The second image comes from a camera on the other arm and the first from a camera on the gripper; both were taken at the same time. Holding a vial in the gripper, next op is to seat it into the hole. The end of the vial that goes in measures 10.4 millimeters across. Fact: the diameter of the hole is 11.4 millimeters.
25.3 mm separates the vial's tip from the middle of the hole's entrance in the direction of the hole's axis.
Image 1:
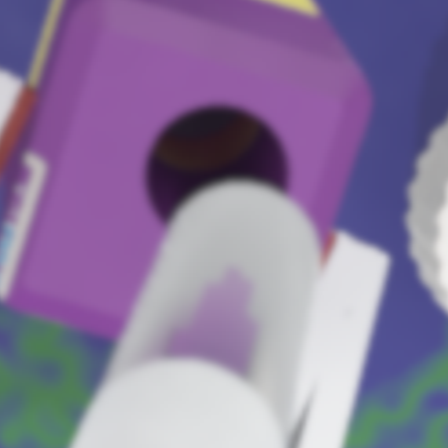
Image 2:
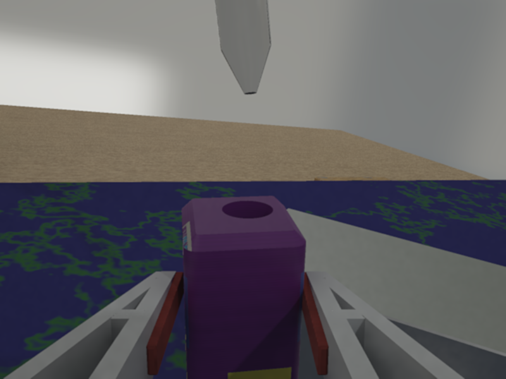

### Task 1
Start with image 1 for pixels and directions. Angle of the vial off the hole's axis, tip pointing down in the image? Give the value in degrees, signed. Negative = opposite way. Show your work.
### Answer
Tip at (250, 229)
30 mm back along its center line: (215, 345)
If it were straight, that would be at (284, 341)
The difference has a component of 4.8 px down in the image
At about 16.66 px/mm, that's 4.8 / 16.66 = 0.3 mm
Its tail end leans asin(0.3 / 30) = 1° that way, so its tip points up in the image
Answer: -1
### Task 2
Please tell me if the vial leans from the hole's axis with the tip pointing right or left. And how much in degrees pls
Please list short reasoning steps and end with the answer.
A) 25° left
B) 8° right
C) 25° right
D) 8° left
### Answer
Tip at (250, 229)
30 mm back along its center line: (215, 345)
If it were straight, that would be at (284, 341)
The difference has a component of 69.1 px left
At about 17.21 px/mm, that's 69.1 / 17.21 = 4.0 mm
Its tail end leans asin(4.0 / 30) = 8° that way, so its tip points right
Answer: B
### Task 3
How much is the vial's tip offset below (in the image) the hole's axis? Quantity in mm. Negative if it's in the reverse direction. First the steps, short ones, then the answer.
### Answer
Tip at (250, 229), hole at (217, 176)
Gap along the axis ≈ 25.3 mm
Pushed straight in, it lands at (229, 158)
Its miss has a component of 17.9 px up in the image
Scale that way ≈ 12.62 px/mm
Offset = 17.9 / 12.62 = 1.4 mm
Answer: -1.4
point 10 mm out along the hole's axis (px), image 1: (224, 202)
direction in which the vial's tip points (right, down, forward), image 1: [0.12, -0.22, 0.97]
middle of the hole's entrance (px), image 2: (247, 209)
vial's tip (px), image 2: (250, 93)
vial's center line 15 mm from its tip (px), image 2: (242, 17)
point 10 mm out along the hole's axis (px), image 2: (248, 165)
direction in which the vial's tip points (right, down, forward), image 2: [0.10, 0.92, 0.37]
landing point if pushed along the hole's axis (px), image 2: (248, 206)
